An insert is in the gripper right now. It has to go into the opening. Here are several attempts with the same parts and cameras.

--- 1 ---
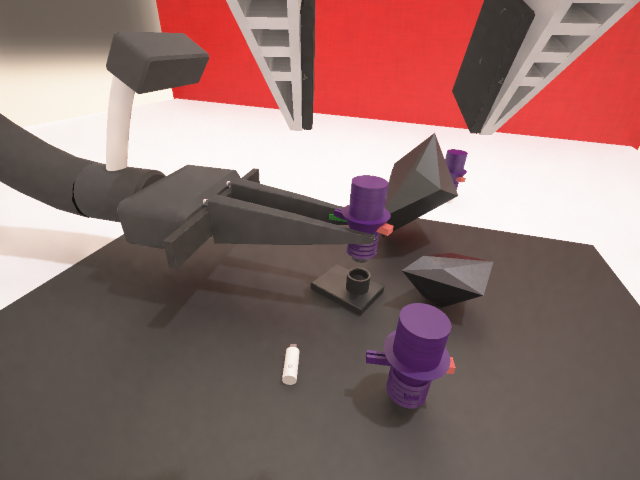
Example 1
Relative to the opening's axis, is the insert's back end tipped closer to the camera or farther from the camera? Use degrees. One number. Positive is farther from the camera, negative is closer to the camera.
0
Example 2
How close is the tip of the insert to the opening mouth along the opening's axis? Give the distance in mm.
14.3 mm

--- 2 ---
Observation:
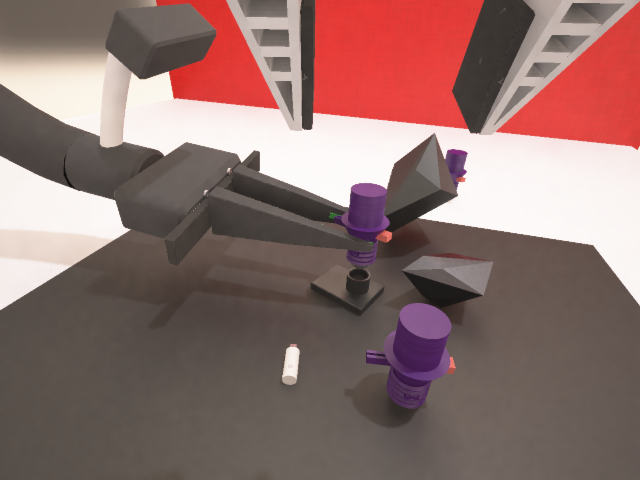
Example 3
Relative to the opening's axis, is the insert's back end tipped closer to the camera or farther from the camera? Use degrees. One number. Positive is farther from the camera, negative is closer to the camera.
0
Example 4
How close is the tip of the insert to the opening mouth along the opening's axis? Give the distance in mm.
9.0 mm

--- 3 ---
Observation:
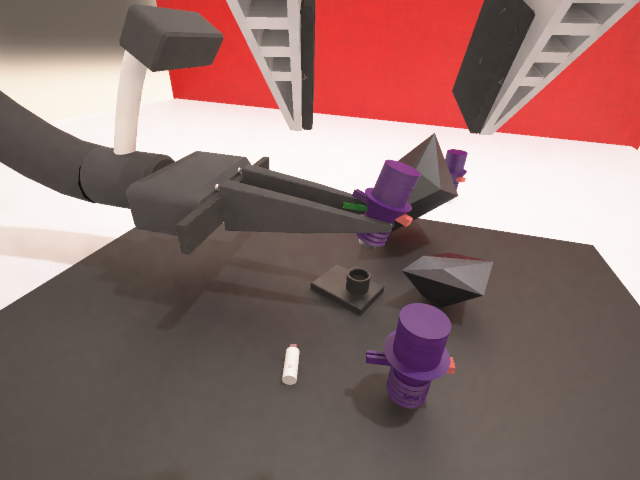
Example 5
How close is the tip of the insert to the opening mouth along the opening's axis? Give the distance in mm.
26.1 mm

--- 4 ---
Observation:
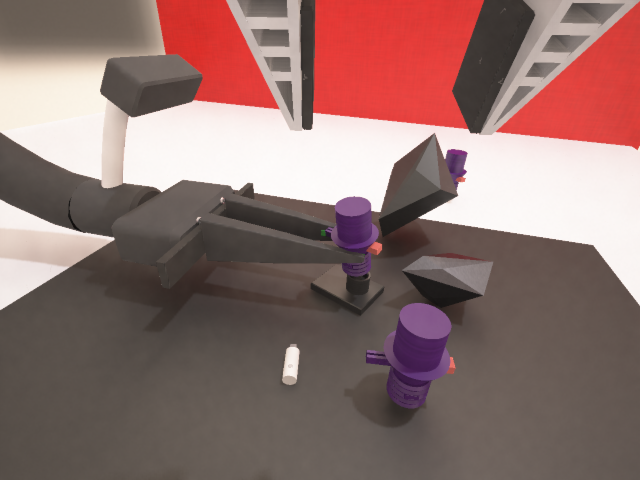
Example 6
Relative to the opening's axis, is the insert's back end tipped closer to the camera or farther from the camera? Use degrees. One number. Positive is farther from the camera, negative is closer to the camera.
-9
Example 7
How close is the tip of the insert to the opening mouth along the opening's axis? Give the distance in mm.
1.5 mm

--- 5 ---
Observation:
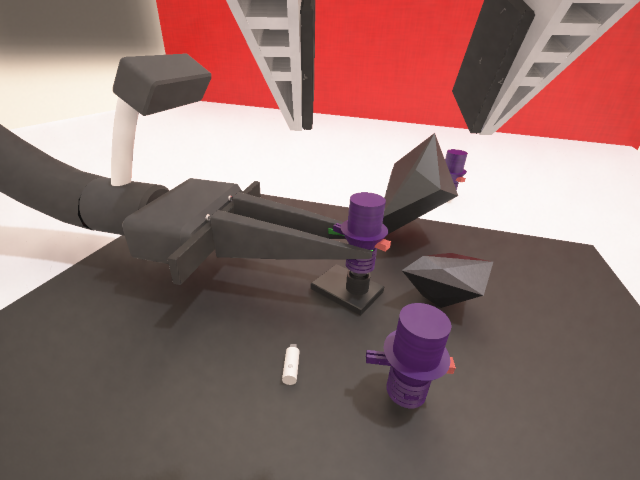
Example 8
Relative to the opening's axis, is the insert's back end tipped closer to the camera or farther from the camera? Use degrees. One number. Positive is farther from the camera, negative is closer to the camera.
0
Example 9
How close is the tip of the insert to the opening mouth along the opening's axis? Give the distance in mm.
2.3 mm

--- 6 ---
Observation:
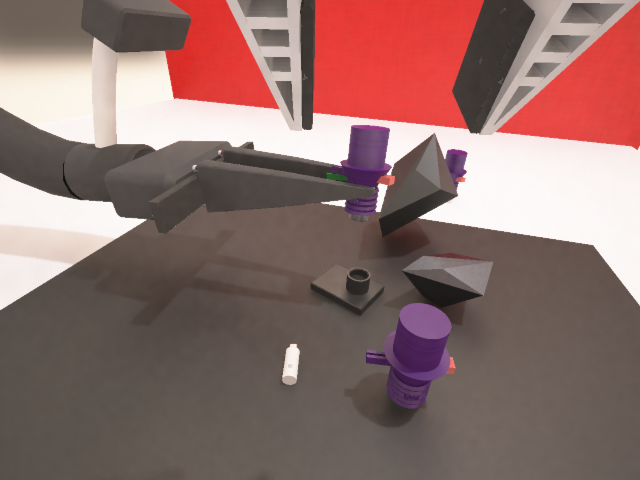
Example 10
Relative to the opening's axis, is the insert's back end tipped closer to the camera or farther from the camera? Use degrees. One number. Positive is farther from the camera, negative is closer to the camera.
+6
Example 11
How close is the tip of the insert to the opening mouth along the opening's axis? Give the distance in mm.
46.0 mm

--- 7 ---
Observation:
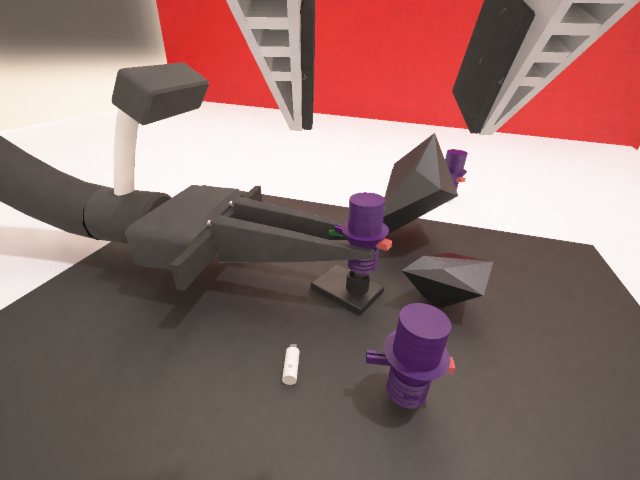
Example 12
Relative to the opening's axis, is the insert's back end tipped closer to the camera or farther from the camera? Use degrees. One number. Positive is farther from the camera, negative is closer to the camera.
0
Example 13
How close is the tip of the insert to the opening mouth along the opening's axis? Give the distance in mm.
2.4 mm

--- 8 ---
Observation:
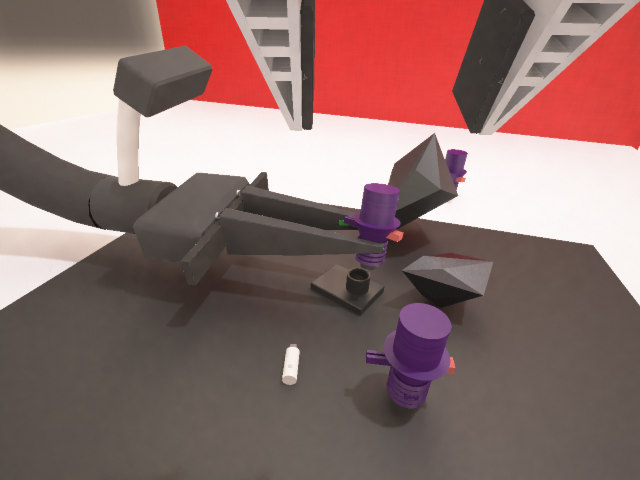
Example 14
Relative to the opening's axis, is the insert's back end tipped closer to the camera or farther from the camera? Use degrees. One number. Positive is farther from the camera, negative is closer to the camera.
+6
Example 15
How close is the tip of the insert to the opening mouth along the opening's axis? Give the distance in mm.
8.8 mm
